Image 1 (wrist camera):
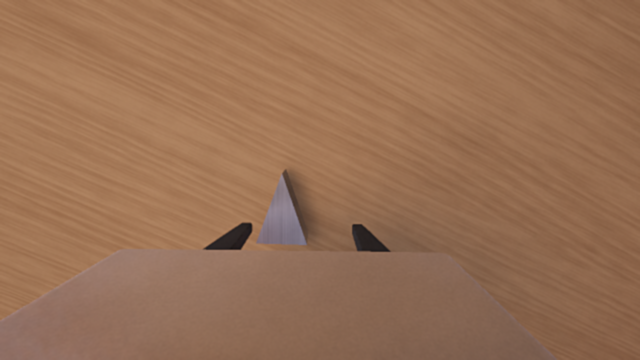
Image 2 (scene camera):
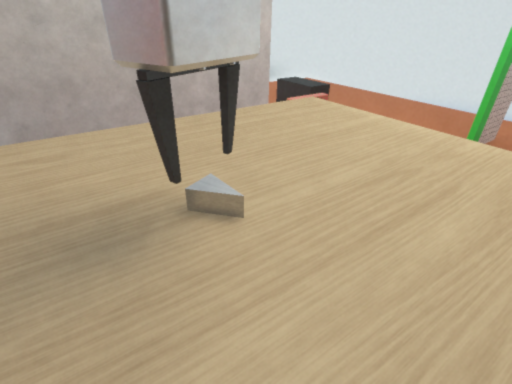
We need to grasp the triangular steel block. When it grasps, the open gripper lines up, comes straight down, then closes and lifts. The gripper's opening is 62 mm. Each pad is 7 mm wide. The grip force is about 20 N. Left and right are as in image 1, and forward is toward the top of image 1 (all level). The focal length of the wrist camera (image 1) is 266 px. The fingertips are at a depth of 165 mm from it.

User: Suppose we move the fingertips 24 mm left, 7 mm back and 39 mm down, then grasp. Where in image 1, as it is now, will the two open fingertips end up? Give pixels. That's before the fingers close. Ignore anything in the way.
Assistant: [234, 218] and [315, 219]

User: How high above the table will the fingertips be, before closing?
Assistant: 15 mm

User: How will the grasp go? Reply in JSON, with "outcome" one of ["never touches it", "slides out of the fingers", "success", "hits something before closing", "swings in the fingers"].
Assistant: {"outcome": "success"}

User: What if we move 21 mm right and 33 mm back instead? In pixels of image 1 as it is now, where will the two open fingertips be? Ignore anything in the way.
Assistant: [286, 276] and [382, 277]

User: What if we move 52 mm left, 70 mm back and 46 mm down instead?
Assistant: [208, 286] and [282, 287]

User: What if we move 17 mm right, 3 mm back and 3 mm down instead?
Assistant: [280, 230] and [377, 231]

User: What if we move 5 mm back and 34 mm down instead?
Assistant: [263, 217] and [346, 218]

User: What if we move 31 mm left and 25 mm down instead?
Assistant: [217, 214] and [304, 215]

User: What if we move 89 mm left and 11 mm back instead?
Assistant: [111, 244] and [209, 245]

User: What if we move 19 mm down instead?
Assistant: [259, 217] and [348, 218]
